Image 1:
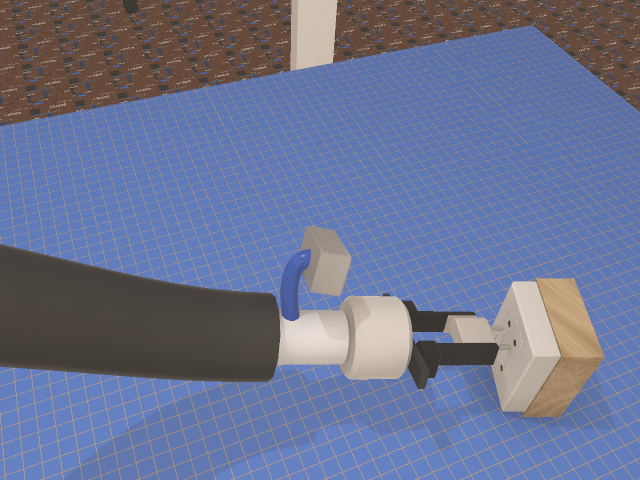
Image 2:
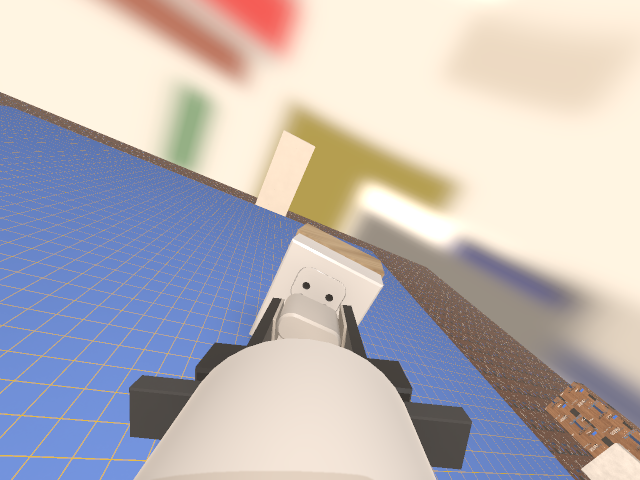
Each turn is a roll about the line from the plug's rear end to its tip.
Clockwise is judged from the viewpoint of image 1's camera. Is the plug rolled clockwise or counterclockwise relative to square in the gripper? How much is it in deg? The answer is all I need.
20° clockwise

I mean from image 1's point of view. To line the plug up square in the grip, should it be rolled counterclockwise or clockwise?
counterclockwise

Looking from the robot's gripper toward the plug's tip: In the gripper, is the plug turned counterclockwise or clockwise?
clockwise

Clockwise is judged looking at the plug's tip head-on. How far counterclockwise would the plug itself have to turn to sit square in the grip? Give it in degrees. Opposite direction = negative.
-20
